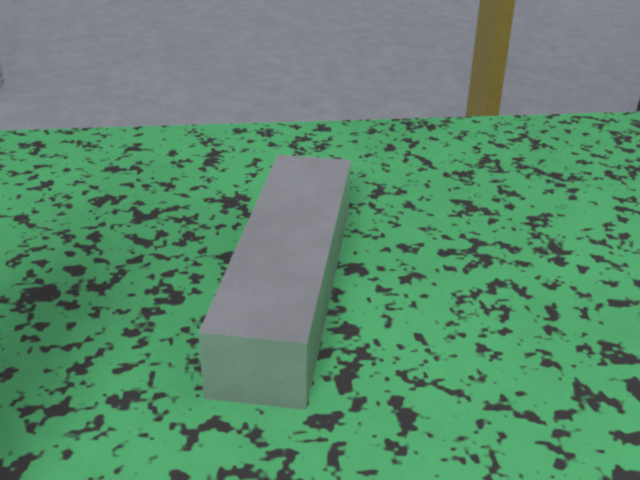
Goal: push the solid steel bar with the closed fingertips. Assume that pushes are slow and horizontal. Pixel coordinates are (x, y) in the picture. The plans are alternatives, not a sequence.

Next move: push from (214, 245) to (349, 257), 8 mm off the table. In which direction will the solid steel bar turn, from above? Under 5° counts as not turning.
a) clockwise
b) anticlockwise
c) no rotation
a

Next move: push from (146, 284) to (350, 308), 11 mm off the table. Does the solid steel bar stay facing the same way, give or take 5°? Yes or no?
No

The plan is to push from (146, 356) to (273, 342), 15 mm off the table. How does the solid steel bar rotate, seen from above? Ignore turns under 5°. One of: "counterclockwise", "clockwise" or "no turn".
counterclockwise

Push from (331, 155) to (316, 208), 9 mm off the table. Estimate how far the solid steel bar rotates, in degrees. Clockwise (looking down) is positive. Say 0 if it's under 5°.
0

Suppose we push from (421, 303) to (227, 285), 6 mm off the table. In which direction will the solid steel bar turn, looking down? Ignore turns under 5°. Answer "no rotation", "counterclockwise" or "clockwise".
clockwise

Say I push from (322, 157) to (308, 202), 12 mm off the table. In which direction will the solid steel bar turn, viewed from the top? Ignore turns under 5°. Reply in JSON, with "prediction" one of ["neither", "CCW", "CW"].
{"prediction": "neither"}

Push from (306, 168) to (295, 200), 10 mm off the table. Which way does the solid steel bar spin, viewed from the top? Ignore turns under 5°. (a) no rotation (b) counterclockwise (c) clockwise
a

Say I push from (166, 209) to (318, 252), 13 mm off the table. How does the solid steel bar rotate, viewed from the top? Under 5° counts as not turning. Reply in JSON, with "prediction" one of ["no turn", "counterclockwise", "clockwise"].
{"prediction": "clockwise"}

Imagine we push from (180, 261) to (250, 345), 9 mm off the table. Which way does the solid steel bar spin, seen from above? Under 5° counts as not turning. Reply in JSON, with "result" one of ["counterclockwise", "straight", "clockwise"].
{"result": "counterclockwise"}

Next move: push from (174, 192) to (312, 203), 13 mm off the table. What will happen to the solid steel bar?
It slides, and turns clockwise by about 20° (seen from above).

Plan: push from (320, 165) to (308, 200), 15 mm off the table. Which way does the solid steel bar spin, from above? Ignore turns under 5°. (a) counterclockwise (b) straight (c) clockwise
b

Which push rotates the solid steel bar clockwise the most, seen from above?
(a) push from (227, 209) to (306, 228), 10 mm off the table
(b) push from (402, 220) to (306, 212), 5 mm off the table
(a)

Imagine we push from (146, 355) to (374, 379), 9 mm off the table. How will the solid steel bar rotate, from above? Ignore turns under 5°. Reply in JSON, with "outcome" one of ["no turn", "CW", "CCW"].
{"outcome": "CCW"}

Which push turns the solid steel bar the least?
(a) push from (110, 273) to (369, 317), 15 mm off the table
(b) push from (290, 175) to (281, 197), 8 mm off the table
(b)

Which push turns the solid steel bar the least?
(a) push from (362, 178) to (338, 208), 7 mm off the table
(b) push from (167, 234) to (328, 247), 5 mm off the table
(a)
